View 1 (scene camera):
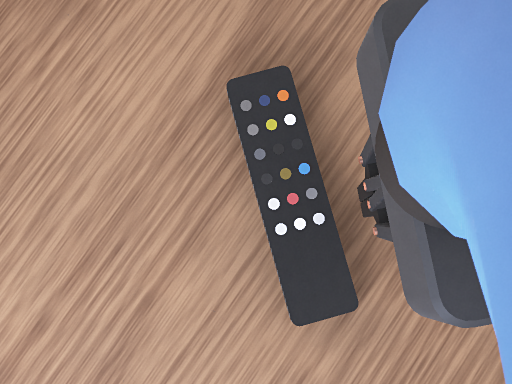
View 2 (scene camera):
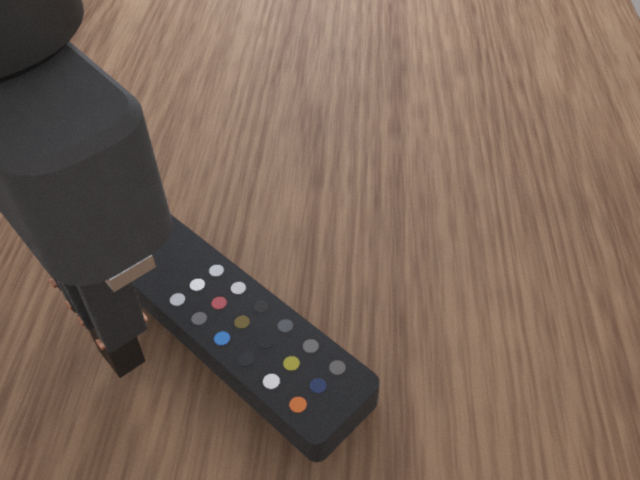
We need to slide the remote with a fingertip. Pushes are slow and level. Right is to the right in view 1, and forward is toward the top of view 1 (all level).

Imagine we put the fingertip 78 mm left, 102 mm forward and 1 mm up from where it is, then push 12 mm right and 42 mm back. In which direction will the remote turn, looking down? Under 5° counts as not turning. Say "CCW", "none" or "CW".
none
